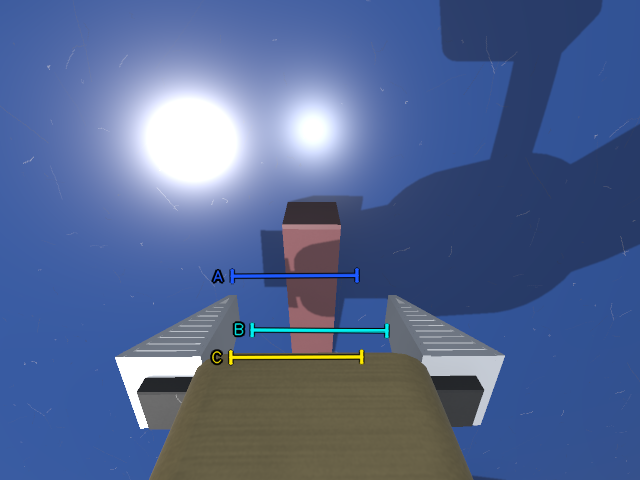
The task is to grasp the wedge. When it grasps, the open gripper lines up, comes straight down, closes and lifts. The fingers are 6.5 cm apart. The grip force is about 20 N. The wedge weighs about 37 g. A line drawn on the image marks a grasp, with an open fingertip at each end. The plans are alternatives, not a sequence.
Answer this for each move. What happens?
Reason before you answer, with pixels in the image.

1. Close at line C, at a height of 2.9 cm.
Open fingertips: (230, 357) and (361, 356)
Way in: clear.
Between the pads: nothing. They close 1.6 cm short of it.
Answer: The fingers miss it, and close on air.

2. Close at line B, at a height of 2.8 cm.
Open fingertips: (252, 330) and (386, 330)
Way in: clear.
Between the pads: nothing. They close 1.0 cm short of it.
Answer: The fingers miss it, and close on air.
